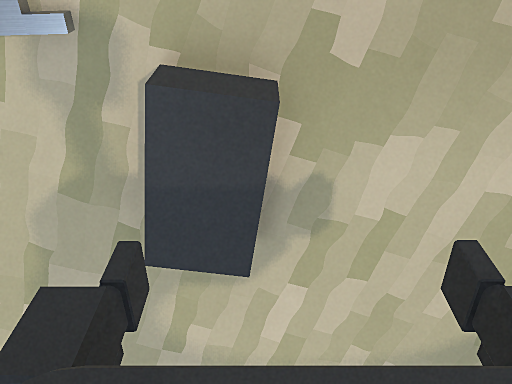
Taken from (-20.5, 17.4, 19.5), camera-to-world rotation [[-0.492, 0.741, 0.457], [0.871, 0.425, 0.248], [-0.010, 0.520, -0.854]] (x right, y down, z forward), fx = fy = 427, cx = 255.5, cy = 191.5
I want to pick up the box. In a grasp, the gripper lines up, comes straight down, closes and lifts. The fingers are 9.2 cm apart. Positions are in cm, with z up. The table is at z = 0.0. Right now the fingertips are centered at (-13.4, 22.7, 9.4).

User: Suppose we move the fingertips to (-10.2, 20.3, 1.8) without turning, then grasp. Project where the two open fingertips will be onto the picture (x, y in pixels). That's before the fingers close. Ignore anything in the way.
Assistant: (110, 184) and (302, 183)

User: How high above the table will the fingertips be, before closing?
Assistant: 1.8 cm

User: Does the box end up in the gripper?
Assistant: Yes

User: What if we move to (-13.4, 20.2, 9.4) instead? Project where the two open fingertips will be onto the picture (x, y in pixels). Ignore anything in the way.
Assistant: (65, 232) and (380, 231)

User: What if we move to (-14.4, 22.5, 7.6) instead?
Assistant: (165, 205) and (443, 204)

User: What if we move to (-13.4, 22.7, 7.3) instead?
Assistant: (160, 224) and (423, 223)

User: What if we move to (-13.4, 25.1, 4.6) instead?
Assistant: (225, 210) and (446, 209)

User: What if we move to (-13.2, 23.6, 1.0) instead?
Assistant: (201, 158) and (393, 157)

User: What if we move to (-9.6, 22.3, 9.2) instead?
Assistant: (96, 329) and (360, 329)
